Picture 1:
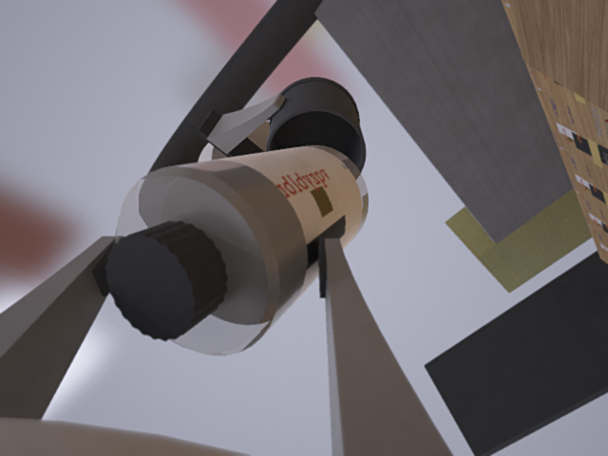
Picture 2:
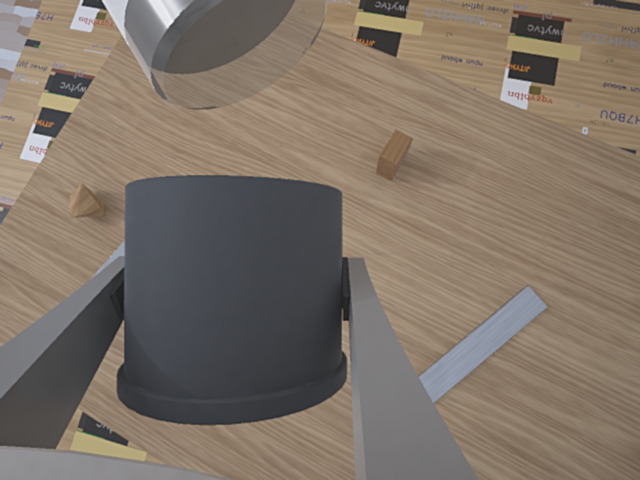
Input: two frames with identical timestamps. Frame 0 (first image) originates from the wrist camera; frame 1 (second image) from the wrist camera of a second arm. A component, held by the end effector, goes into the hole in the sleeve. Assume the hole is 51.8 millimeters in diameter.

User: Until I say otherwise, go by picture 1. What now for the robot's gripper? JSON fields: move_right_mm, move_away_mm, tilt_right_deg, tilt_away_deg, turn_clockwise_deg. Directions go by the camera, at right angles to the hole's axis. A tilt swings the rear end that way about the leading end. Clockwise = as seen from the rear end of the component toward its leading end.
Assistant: {"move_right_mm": 0.1, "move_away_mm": -3.8, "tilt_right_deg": 21, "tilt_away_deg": 23, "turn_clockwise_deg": 0}

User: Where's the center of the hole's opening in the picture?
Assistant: x=315, y=157

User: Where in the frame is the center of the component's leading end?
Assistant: x=317, y=199

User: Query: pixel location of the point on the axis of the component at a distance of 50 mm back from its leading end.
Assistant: x=267, y=225

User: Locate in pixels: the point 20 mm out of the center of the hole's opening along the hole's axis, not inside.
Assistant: x=316, y=176

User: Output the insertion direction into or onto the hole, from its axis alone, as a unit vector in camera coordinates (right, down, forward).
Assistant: [0.01, -0.62, 0.79]

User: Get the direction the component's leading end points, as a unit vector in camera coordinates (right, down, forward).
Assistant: [0.39, -0.26, 0.89]

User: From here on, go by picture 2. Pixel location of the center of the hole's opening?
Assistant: x=239, y=192

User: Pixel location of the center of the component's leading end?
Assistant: x=248, y=55

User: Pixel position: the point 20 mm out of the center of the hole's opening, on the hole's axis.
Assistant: x=240, y=117

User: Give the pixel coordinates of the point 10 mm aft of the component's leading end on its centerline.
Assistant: x=229, y=22

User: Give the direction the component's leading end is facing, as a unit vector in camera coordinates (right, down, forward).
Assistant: [0.51, 0.86, 0.00]

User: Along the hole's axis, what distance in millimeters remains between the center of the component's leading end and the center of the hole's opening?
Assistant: 36 mm

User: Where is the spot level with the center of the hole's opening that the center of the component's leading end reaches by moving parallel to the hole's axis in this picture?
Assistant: x=247, y=191

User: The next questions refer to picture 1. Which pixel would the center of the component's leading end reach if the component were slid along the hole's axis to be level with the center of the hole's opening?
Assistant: x=315, y=163

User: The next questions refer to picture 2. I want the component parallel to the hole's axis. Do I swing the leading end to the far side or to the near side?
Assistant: far side

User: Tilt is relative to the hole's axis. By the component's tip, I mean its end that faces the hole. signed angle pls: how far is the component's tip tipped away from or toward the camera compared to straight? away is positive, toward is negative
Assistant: -6.9°
